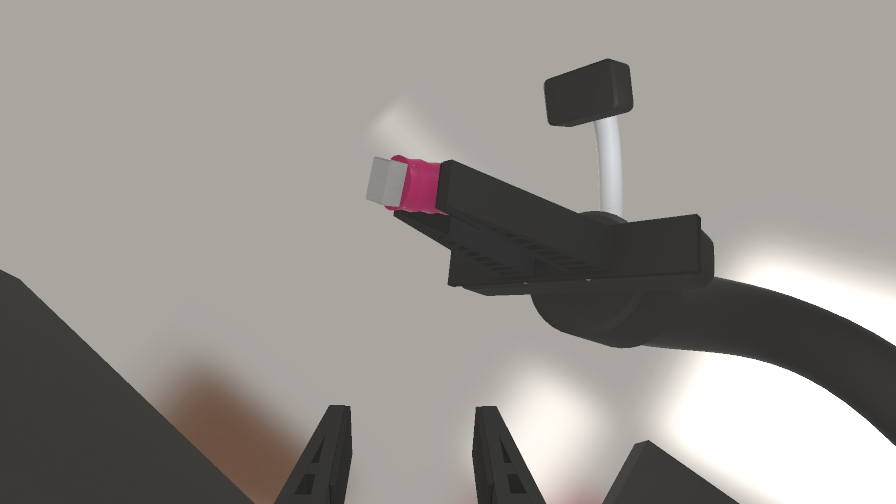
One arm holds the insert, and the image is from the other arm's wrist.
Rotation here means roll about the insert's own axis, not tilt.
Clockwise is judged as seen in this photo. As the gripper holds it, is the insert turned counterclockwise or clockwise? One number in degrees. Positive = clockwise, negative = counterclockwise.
+22
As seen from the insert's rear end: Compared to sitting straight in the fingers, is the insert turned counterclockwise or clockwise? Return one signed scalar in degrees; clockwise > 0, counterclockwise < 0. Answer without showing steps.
-22
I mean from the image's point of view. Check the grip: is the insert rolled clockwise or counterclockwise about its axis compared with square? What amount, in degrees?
22° clockwise
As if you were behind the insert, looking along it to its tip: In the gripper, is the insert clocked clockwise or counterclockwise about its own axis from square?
Counterclockwise
